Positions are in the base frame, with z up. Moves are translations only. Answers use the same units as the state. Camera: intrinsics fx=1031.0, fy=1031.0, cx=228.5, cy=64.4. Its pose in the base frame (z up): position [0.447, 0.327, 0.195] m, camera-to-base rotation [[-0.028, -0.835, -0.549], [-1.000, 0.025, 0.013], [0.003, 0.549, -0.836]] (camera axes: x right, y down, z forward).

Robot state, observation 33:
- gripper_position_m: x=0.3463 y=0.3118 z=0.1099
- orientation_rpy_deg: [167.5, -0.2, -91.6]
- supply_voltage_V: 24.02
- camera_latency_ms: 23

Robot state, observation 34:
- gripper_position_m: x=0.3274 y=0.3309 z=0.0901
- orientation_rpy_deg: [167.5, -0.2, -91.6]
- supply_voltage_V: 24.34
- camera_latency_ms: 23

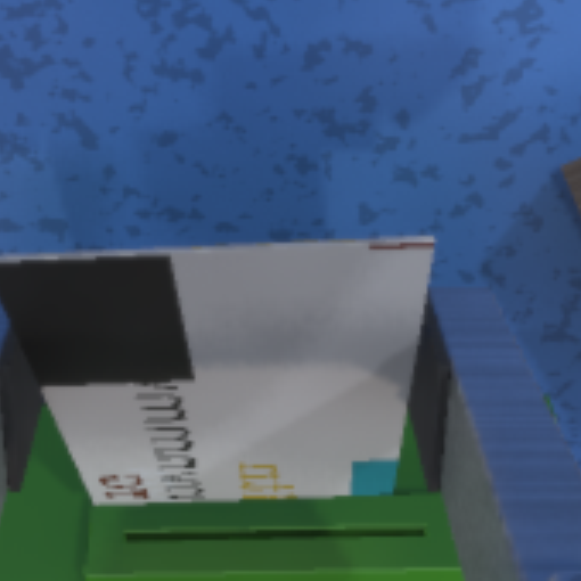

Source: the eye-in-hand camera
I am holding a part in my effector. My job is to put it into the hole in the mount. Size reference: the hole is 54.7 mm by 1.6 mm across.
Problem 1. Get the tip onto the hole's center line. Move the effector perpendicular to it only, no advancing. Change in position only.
x=0.0000 y=-0.0056 z=0.0030
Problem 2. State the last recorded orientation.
[167.5, -0.2, -91.6]
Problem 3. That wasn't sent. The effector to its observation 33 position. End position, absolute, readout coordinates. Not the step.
x=0.3463 y=0.3118 z=0.1099
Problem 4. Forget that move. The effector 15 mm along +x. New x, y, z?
x=0.3424 y=0.3309 z=0.0901
